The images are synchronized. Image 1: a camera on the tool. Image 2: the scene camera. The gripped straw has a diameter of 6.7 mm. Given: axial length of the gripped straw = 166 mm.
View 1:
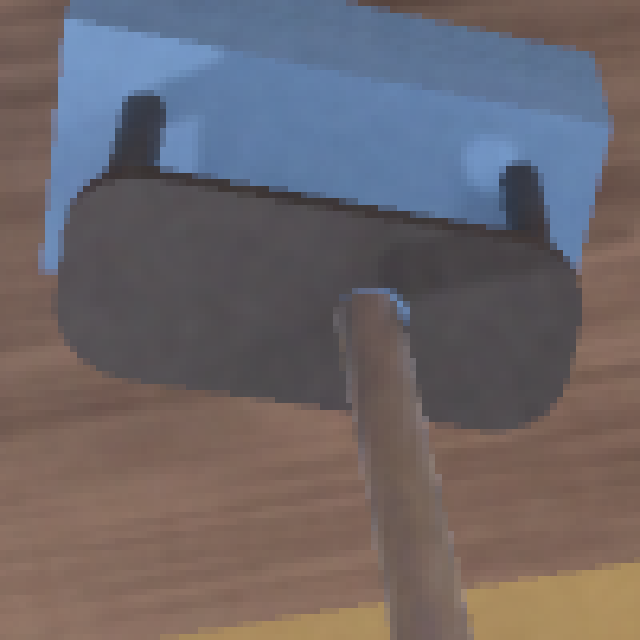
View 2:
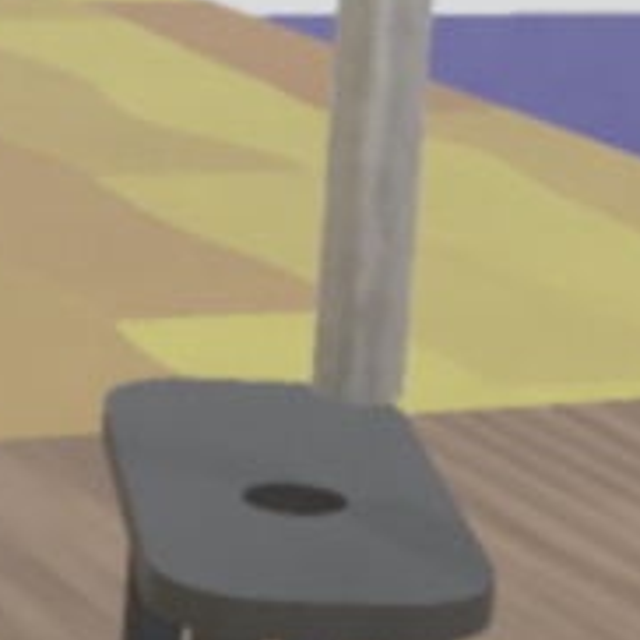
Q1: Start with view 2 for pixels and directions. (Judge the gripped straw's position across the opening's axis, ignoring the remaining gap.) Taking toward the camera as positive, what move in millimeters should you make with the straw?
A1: 1.8 mm
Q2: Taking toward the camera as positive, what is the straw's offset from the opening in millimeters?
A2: -1.8 mm
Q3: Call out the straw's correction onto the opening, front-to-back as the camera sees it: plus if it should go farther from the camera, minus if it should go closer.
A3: -1.8 mm
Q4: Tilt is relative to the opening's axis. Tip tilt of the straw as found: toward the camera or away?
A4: As found, the tip is tilted 6° away from the camera.
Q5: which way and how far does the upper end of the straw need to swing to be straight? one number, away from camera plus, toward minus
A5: +6°
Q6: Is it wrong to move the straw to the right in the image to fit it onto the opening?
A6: Yes
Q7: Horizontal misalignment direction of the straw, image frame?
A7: right
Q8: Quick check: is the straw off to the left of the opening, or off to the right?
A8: It's off to the right.
